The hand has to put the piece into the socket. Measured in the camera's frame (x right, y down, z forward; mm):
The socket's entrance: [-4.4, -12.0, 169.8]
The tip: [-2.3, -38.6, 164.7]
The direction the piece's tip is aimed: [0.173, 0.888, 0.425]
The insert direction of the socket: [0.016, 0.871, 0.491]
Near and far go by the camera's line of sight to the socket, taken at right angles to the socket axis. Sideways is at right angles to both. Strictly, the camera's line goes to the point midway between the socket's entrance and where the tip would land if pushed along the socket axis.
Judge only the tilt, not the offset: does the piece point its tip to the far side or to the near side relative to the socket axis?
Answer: near side

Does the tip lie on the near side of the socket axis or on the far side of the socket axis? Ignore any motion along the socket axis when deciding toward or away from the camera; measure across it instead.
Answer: far side

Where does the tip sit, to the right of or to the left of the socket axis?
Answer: right

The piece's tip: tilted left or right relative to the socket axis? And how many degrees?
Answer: right, 9°
